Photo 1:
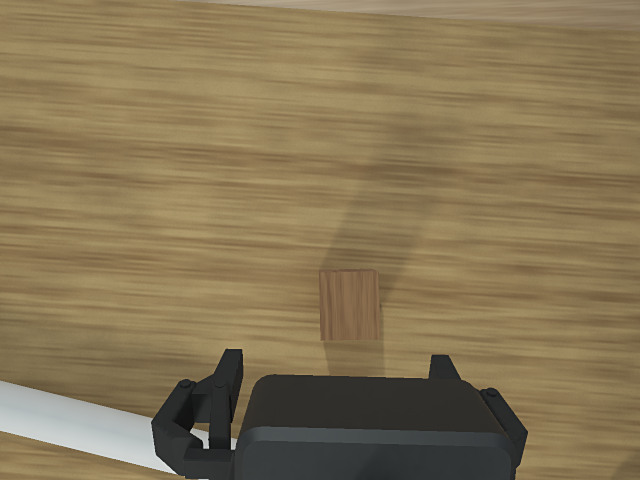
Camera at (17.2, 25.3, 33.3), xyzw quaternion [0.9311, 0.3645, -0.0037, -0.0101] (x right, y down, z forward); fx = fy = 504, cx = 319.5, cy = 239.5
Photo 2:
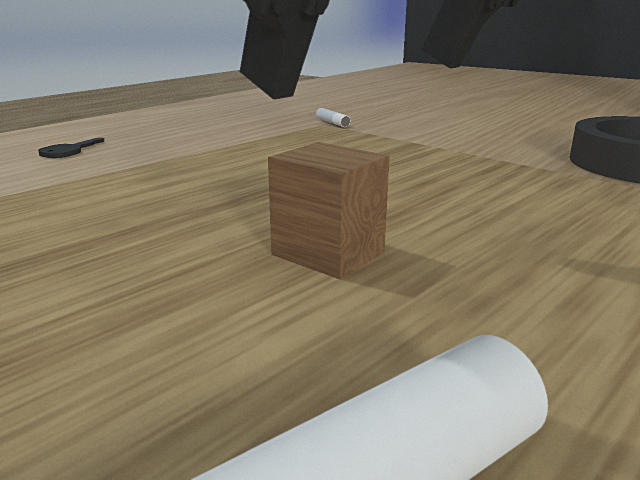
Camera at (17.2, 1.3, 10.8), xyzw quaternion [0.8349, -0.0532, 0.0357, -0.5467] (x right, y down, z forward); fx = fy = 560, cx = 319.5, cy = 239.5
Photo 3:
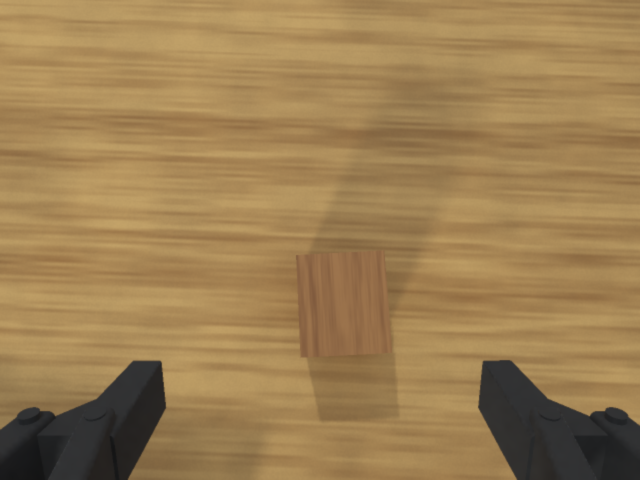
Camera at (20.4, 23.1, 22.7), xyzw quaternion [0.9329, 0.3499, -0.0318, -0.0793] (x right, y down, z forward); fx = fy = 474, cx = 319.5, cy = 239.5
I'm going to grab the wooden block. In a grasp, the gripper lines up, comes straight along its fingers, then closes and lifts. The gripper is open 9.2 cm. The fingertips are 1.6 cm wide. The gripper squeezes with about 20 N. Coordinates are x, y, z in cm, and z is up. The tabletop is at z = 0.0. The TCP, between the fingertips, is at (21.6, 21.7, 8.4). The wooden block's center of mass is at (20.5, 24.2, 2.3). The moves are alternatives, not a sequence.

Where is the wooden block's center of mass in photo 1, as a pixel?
(347, 301)

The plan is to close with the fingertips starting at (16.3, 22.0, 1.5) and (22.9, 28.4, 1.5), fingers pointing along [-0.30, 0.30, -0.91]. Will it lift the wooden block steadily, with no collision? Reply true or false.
true

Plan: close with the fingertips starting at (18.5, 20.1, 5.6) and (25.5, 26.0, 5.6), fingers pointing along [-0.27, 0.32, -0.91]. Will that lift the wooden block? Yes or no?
No

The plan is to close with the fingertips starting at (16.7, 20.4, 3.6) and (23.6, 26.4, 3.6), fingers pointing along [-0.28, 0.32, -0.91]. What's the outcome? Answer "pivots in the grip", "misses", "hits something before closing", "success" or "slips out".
success

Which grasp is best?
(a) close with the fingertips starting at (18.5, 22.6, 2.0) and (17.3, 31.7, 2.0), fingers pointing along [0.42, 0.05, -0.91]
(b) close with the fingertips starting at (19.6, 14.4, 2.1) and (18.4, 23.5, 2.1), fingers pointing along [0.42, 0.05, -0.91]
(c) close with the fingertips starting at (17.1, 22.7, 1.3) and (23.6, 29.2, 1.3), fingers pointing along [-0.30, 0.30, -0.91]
(c)

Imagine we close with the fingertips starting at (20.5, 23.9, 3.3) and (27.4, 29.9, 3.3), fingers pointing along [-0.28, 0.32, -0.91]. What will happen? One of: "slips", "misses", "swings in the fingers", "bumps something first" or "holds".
bumps something first

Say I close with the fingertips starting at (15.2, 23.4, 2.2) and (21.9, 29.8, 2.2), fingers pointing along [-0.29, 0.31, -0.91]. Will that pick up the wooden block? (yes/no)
yes

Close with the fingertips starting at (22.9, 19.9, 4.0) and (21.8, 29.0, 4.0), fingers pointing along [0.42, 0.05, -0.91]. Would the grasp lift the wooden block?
No

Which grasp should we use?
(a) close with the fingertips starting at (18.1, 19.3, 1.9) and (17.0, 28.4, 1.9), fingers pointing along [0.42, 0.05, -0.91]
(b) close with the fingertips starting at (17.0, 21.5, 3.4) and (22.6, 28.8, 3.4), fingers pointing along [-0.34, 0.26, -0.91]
(b)
